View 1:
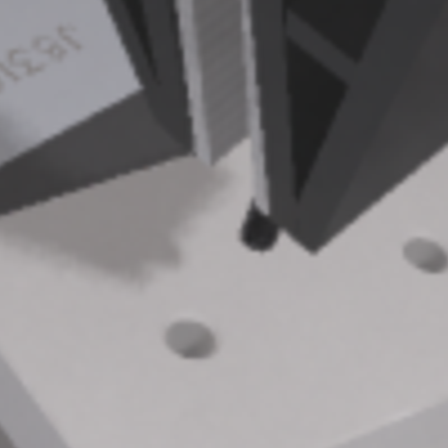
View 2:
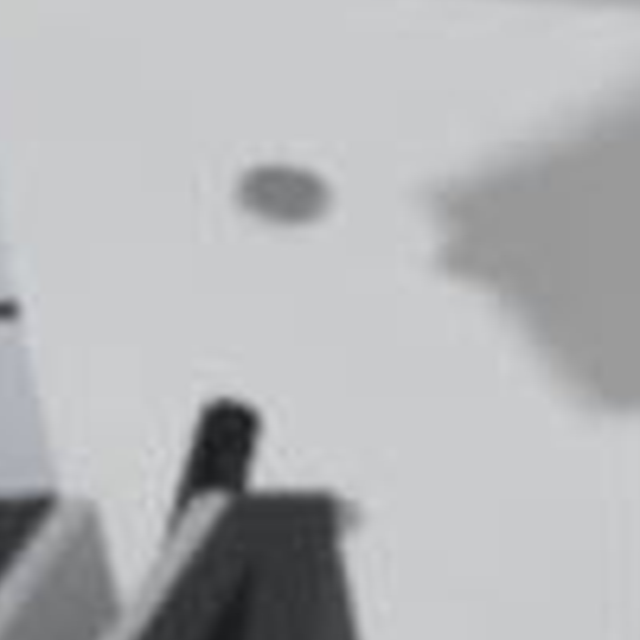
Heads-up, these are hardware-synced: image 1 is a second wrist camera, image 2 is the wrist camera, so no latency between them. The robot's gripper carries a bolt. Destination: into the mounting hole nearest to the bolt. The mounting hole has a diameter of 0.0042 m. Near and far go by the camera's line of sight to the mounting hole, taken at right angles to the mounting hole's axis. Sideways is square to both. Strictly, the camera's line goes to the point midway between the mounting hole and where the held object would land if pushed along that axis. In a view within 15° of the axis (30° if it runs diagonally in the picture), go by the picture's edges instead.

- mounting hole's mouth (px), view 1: [191, 335]
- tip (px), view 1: [257, 239]
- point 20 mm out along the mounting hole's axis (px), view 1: [252, 166]
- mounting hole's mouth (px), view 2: [287, 202]
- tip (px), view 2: [232, 416]
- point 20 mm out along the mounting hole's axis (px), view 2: [196, 529]
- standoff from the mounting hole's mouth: 11.3 mm
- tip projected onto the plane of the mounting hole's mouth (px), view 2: [280, 239]
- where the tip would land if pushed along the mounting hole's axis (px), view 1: [222, 329]
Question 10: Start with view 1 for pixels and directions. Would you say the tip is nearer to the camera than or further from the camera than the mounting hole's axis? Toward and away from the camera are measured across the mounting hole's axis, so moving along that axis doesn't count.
further
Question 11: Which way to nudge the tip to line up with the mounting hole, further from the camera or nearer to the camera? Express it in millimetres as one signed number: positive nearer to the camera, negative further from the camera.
1.7
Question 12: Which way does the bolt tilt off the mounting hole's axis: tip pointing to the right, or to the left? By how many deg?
Can't tell exactly from this view: probably between 25 degrees left and 8 degrees right. I'd look again from closer, or from another side.
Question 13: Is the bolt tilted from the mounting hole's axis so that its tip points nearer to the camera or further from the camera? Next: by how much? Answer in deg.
Unclear from this view: probably between 7 degrees nearer and 26 degrees further. I'd look again from closer, or from another side.
